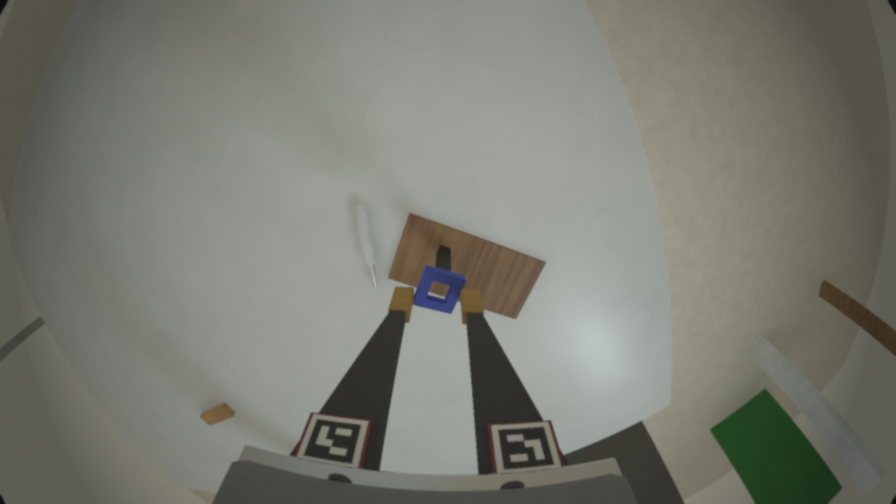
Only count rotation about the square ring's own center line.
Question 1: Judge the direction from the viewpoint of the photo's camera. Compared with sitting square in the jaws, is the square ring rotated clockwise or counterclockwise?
Clockwise
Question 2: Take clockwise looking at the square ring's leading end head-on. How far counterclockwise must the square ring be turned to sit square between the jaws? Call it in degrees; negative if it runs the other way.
-19
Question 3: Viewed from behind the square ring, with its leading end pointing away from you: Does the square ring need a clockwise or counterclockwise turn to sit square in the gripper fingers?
Counterclockwise
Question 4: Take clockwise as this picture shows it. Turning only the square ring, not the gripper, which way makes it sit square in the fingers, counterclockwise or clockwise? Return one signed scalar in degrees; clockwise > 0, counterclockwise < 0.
-19
